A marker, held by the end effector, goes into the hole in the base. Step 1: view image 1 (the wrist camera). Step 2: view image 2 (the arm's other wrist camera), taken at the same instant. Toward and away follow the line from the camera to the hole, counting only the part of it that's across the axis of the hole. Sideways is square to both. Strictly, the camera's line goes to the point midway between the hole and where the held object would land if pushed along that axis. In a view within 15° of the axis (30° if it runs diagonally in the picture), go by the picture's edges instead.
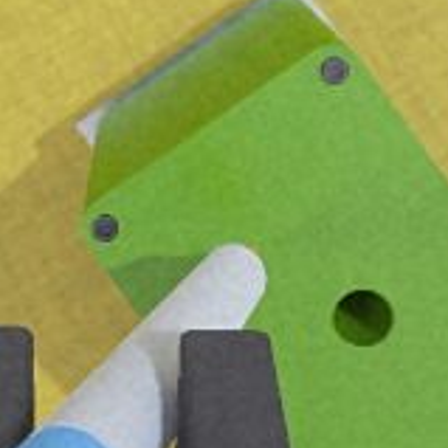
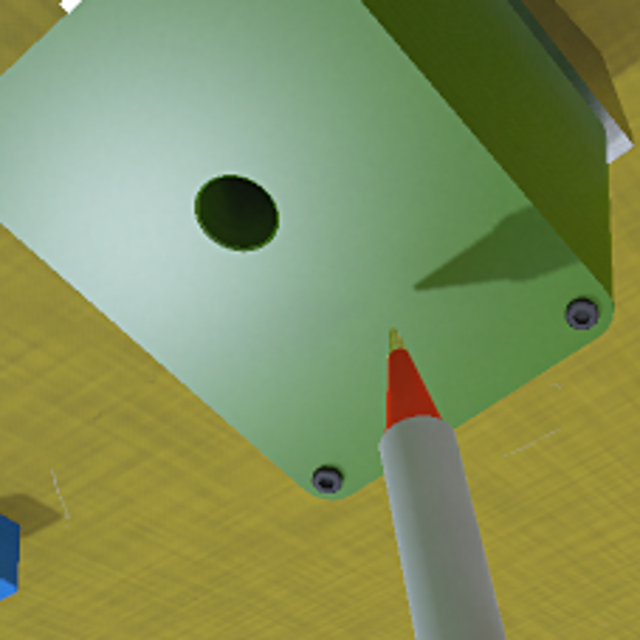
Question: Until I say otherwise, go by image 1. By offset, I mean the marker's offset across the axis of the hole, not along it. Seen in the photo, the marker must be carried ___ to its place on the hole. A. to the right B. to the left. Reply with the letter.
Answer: A
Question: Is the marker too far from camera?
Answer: No
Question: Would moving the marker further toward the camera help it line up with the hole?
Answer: No
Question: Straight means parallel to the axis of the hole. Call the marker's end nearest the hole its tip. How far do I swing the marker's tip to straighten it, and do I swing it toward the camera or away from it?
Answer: 16°, toward the camera
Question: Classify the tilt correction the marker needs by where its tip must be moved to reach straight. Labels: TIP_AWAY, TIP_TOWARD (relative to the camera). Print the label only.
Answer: TIP_TOWARD
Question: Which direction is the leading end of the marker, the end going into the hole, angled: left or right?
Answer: right
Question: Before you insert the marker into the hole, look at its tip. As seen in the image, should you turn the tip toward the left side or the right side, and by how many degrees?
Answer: The left side, 9 degrees
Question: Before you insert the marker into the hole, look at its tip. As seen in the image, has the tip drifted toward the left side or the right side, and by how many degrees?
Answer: The right side, 9 degrees
